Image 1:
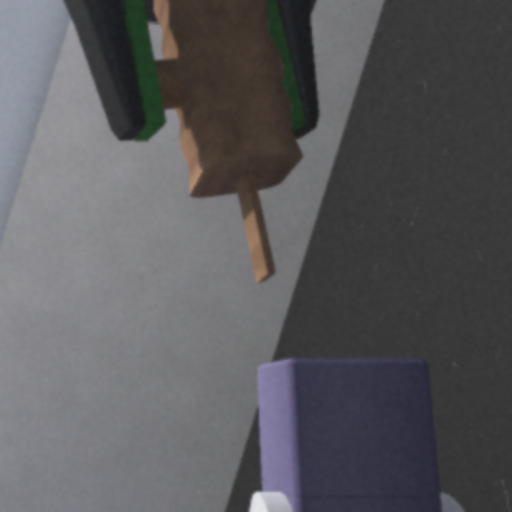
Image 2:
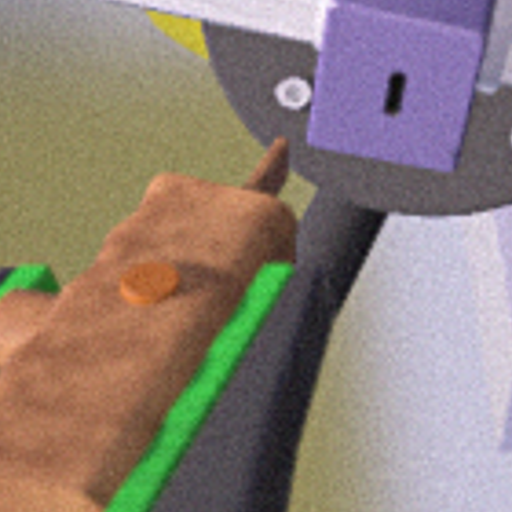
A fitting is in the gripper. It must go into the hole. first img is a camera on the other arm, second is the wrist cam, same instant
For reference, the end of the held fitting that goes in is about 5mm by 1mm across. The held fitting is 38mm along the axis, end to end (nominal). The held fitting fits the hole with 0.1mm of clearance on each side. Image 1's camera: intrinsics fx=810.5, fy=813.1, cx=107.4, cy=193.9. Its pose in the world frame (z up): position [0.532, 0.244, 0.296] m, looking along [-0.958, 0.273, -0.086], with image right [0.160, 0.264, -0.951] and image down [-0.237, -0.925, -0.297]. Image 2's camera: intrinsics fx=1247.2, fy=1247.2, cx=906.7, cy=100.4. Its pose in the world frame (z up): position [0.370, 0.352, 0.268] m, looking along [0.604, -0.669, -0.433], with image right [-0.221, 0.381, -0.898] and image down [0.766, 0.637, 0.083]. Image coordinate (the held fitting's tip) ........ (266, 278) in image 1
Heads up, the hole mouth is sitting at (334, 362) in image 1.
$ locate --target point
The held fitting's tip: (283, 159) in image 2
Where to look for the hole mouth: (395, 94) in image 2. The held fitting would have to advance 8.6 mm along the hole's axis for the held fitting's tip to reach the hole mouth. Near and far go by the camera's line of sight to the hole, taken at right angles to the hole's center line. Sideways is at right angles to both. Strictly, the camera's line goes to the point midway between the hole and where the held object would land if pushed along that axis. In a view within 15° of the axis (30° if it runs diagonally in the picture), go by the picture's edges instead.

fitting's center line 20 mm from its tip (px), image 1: (228, 104)
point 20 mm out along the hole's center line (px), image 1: (322, 178)
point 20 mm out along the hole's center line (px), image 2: (348, 253)
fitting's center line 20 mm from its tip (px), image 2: (168, 324)
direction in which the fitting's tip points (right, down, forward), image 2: [0.00, -0.56, 0.83]
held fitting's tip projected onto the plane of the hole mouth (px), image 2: (307, 95)
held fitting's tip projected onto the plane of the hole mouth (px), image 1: (270, 361)

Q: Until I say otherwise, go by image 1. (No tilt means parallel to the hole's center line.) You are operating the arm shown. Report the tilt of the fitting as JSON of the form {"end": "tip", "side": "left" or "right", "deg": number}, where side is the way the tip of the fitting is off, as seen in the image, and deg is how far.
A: {"end": "tip", "side": "right", "deg": 9}

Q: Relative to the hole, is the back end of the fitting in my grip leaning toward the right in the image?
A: No

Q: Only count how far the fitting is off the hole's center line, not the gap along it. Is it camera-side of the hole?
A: Yes.

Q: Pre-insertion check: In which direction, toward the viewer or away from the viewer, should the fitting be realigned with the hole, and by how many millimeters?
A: Away from the viewer, 3.9 mm

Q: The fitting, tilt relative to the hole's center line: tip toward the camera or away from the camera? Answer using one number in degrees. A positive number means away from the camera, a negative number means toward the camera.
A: -1

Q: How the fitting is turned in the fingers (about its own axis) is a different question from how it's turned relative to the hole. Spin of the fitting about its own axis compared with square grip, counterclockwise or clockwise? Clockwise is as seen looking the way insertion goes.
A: clockwise

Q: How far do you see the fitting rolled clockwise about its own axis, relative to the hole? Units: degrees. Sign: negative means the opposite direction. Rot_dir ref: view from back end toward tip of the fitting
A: -4

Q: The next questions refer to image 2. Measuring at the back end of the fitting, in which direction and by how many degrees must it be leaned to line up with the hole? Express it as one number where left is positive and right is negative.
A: -9°

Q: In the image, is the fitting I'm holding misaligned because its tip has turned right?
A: Yes

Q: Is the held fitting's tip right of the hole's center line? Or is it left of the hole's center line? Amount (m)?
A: 0.0070 m left

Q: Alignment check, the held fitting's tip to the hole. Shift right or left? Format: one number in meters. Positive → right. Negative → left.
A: 0.0070
